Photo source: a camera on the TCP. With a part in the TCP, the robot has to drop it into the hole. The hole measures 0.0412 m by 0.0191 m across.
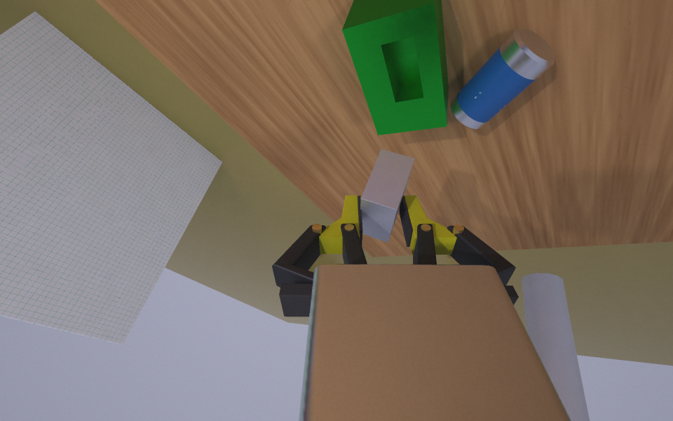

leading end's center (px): (393, 175)
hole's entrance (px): (403, 73)
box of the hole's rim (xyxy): [380, 36, 423, 102]
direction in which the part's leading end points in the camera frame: [0.37, -0.82, 0.43]
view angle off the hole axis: 33.2°
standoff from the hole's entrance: 64.5 mm
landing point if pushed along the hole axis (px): (404, 103)

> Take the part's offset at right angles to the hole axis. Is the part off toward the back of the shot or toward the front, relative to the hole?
Toward the back

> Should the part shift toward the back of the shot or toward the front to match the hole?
Toward the front

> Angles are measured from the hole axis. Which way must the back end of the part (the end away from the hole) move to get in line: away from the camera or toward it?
Toward it

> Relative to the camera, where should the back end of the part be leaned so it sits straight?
Toward the camera

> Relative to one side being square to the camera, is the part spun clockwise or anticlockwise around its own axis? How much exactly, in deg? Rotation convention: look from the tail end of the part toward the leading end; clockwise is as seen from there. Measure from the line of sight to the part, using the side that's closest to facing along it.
4.9° anticlockwise

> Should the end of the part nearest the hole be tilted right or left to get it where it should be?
left

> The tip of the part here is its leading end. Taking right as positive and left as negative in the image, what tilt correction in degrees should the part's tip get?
-9.2°

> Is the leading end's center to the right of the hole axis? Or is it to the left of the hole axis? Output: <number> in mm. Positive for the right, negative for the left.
3.6

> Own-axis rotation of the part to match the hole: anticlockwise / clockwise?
anticlockwise

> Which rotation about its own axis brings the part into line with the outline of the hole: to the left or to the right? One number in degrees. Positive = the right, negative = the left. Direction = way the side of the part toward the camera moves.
-19.8
